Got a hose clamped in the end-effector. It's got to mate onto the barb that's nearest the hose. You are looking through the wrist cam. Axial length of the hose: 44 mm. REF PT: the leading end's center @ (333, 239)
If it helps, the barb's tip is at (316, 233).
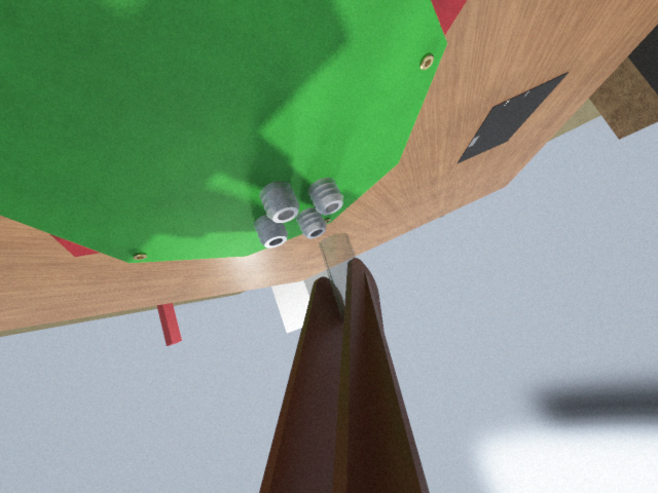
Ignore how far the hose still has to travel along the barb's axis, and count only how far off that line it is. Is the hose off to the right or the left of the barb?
It's off to the right.
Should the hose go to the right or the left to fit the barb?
It should go to the left.
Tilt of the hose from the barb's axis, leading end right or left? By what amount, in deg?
right, 7.3 degrees
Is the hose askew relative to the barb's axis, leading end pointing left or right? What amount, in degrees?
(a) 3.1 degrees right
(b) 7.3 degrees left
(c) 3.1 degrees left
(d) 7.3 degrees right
d
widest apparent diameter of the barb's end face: 20 px
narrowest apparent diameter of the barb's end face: 8 px
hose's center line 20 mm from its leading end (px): (344, 273)
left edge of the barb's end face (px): (307, 237)
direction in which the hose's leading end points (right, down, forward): [-0.31, -0.92, 0.25]
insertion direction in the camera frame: [-0.42, -0.86, 0.30]
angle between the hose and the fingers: 47.6 degrees
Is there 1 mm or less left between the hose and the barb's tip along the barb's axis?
no
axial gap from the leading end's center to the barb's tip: 7.2 mm
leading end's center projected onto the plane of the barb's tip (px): (328, 228)
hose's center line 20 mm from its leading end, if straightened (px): (349, 271)
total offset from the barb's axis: 7.0 mm
